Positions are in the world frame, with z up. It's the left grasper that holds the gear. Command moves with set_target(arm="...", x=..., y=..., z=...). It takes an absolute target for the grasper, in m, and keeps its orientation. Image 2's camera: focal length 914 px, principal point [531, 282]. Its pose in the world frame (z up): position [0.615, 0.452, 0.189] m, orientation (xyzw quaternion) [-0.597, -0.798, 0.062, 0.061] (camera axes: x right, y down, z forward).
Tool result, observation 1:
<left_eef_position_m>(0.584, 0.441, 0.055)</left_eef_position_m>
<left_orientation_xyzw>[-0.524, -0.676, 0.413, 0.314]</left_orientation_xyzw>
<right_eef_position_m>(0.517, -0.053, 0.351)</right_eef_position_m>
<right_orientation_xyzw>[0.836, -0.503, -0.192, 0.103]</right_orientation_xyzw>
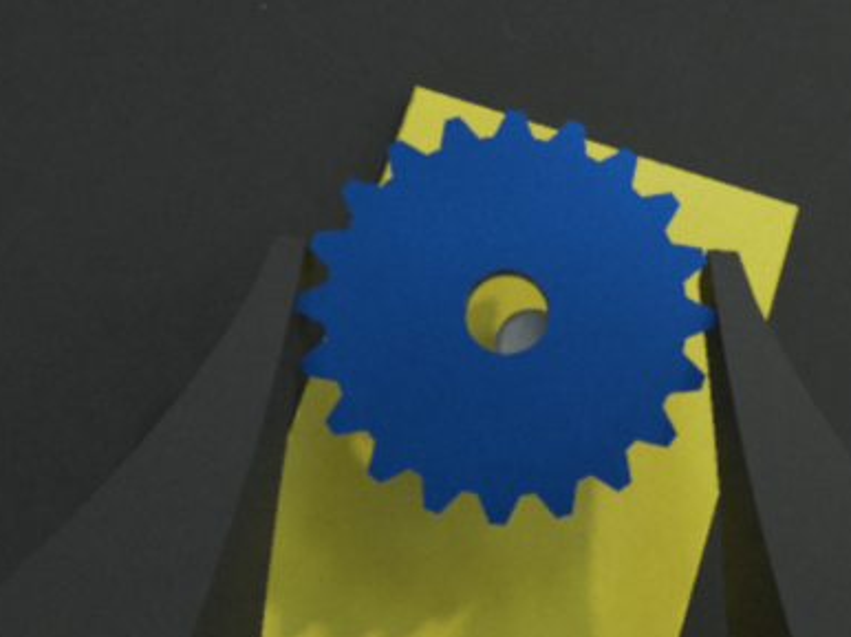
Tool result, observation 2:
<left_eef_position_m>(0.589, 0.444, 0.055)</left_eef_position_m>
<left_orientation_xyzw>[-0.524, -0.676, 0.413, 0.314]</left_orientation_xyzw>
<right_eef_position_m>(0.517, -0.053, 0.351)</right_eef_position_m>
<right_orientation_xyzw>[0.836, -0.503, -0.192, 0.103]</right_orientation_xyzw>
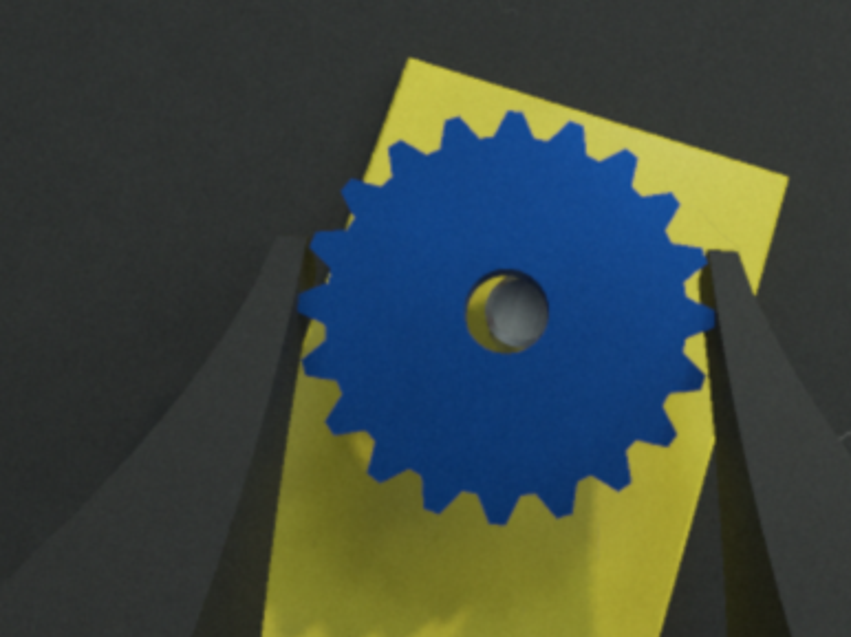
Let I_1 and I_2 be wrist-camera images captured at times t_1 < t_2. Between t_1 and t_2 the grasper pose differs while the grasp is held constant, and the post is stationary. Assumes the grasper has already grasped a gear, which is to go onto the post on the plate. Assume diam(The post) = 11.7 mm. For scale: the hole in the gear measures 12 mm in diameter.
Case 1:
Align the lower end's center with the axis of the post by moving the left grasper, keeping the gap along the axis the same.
set_target(arm="left", x=0.586, y=0.446, z=0.055)

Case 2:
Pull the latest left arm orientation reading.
[-0.524, -0.676, 0.413, 0.314]
